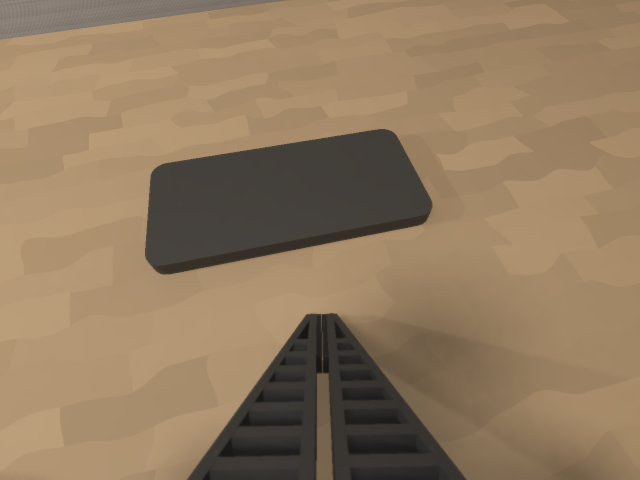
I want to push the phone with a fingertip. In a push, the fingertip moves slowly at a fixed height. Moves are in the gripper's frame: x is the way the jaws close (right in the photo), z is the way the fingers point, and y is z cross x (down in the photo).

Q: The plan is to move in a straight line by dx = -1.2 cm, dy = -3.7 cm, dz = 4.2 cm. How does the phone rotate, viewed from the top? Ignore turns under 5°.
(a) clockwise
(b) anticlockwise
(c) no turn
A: c

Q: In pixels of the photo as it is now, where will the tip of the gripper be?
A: (295, 211)

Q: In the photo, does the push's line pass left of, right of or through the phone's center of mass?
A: Through it
